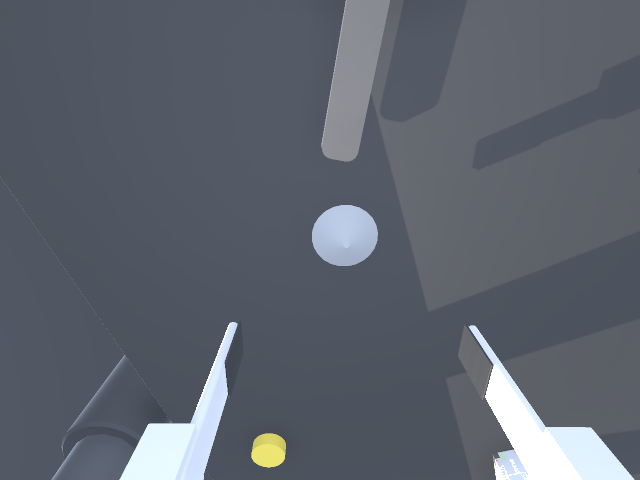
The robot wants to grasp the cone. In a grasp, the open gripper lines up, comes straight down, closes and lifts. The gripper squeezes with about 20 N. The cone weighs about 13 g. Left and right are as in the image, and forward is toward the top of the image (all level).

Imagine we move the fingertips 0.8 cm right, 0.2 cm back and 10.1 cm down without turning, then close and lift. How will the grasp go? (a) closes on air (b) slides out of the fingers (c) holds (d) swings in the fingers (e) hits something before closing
a
